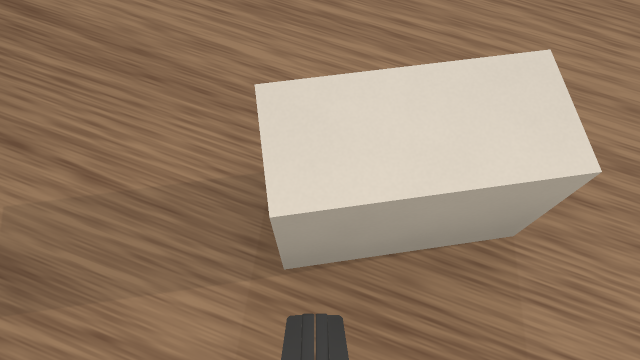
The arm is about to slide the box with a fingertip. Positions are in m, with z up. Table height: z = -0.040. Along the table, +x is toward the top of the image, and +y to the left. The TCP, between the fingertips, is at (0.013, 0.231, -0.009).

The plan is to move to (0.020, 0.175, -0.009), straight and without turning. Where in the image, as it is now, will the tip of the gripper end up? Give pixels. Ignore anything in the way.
(571, 293)

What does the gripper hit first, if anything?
Nothing
